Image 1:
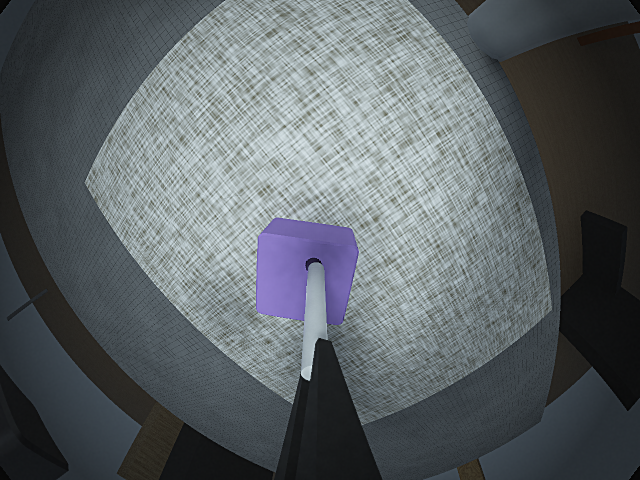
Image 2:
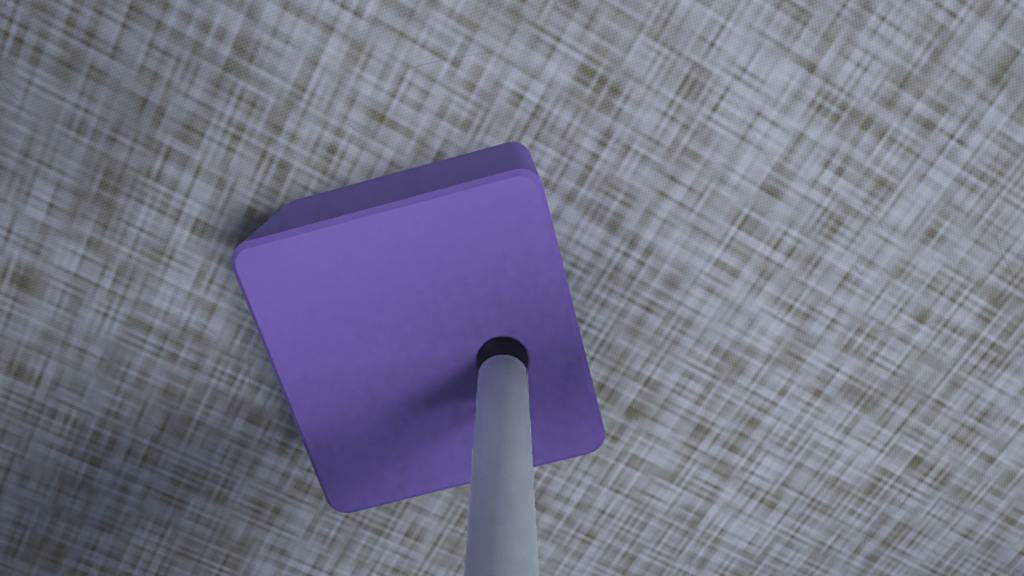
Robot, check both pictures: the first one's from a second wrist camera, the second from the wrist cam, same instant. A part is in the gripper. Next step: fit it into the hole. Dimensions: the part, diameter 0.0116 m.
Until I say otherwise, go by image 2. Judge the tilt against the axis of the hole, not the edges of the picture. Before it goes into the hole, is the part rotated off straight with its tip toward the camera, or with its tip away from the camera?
It's rotated with its tip toward the camera.
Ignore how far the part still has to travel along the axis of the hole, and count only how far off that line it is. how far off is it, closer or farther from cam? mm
farther, 2.1 mm
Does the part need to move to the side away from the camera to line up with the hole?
No
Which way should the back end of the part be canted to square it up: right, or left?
It should be canted right.
